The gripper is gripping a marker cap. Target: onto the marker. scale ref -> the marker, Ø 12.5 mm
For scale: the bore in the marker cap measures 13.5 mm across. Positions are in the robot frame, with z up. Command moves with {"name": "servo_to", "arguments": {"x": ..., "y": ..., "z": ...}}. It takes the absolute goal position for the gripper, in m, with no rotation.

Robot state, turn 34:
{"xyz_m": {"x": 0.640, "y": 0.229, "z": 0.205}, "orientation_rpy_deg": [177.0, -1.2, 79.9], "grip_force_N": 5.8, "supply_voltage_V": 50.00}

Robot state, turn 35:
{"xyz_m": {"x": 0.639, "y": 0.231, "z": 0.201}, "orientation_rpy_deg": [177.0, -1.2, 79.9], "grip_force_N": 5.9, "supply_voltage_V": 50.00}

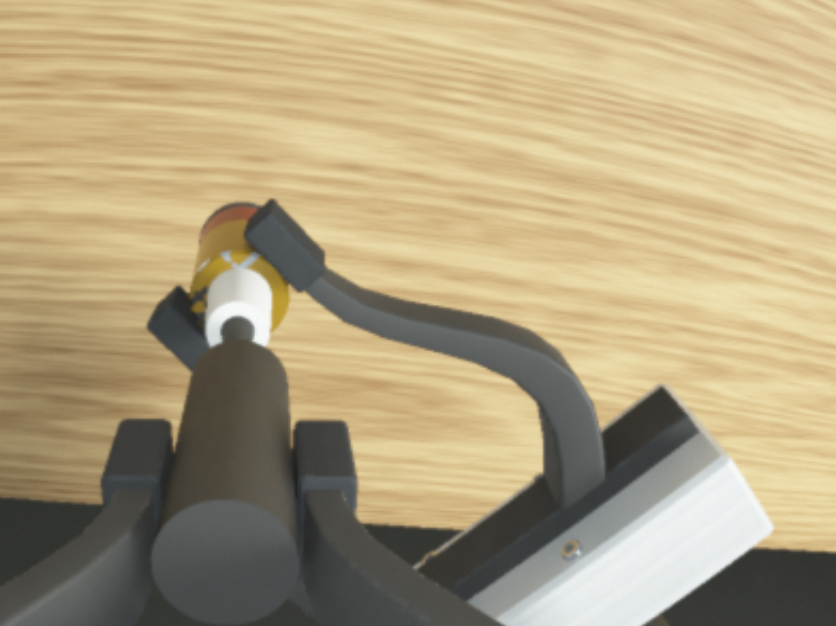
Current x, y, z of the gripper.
{"x": 0.639, "y": 0.231, "z": 0.201}

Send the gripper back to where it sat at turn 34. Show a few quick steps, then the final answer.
Now at {"x": 0.639, "y": 0.231, "z": 0.201}
Move by {"x": 0.001, "y": -0.002, "z": 0.004}
x: 0.639 + 0.001 = 0.640
y: 0.231 - 0.002 = 0.229
z: 0.201 + 0.004 = 0.205
Answer: {"name": "servo_to", "arguments": {"x": 0.640, "y": 0.229, "z": 0.205}}

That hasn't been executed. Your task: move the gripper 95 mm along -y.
{"name": "servo_to", "arguments": {"x": 0.639, "y": 0.136, "z": 0.201}}
